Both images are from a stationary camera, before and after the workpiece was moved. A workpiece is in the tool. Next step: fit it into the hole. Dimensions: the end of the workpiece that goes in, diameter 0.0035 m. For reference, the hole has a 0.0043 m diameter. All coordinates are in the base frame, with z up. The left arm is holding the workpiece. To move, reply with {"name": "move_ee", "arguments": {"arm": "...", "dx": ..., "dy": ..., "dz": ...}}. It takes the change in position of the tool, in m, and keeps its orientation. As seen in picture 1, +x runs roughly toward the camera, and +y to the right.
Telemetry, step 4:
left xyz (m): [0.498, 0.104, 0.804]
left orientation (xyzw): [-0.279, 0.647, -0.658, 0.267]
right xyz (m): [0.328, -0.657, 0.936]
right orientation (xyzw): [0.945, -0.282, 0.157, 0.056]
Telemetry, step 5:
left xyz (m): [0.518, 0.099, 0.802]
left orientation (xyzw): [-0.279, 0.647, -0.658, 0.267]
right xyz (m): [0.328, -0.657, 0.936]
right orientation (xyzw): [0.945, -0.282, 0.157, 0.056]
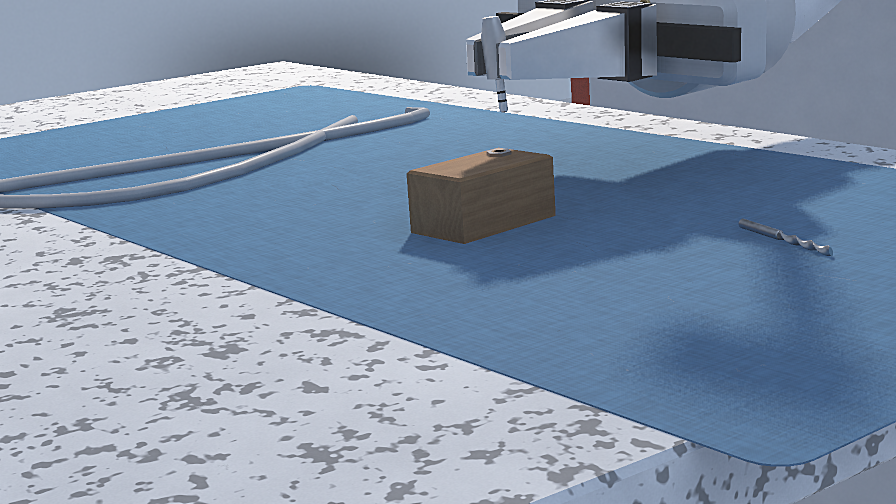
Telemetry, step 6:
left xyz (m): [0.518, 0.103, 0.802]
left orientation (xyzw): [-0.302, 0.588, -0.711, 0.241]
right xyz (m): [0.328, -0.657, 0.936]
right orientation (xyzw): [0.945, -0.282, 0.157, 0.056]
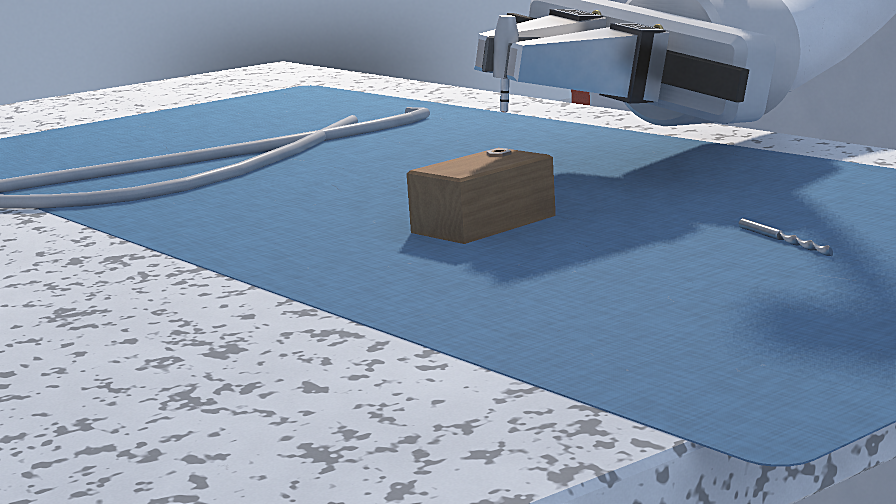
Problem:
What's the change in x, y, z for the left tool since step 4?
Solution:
[0.020, -0.001, -0.002]
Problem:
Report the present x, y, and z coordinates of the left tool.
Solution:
[0.518, 0.103, 0.802]
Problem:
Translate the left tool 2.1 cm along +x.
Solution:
{"name": "move_ee", "arguments": {"arm": "left", "dx": 0.021, "dy": 0.000, "dz": 0.000}}
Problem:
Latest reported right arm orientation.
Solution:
[0.945, -0.282, 0.157, 0.056]
